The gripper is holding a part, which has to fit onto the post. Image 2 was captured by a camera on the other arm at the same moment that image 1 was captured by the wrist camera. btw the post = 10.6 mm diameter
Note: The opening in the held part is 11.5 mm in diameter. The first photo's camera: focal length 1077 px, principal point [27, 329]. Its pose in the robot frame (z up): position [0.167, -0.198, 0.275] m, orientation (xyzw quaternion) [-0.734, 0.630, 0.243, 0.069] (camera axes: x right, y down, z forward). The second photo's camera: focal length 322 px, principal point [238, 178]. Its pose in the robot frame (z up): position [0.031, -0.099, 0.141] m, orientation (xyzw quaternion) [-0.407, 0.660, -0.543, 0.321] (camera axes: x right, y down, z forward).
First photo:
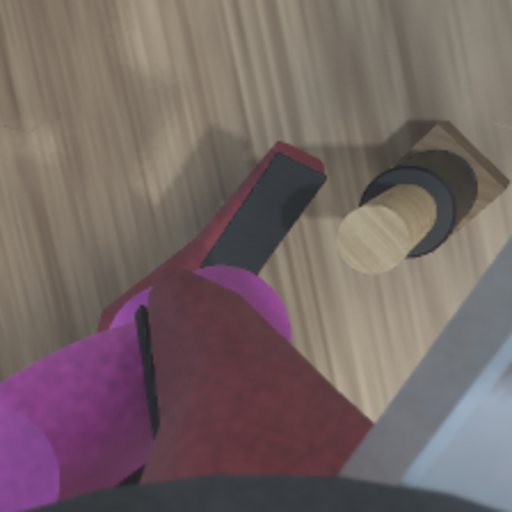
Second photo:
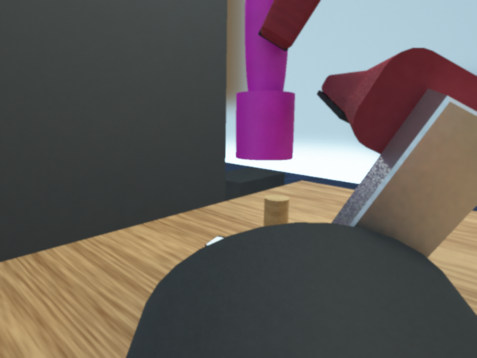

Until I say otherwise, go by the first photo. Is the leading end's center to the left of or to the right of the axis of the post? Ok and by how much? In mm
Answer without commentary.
17.2 mm left

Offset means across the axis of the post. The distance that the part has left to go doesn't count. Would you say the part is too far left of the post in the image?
Yes

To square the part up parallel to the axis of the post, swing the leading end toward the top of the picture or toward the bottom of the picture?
Up

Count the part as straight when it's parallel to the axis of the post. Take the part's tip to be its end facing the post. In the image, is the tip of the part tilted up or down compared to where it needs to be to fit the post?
down
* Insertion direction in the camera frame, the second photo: [-0.02, 0.98, 0.20]
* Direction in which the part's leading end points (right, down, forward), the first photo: [0.42, -0.16, 0.89]
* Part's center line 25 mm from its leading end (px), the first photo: [170, 364]
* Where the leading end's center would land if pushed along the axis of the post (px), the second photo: [262, 211]
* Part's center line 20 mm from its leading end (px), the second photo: [265, 100]
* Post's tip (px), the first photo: [372, 239]
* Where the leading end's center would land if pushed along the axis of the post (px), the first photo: [256, 308]
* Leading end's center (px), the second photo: [264, 158]

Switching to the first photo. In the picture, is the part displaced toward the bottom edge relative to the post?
Yes

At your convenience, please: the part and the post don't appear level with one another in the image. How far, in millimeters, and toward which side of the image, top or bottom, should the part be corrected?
Toward the top, 12.3 mm
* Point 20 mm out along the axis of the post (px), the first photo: [348, 259]
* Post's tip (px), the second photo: [276, 197]
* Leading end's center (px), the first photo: [222, 333]

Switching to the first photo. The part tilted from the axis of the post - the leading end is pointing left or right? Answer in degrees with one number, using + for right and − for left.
-1
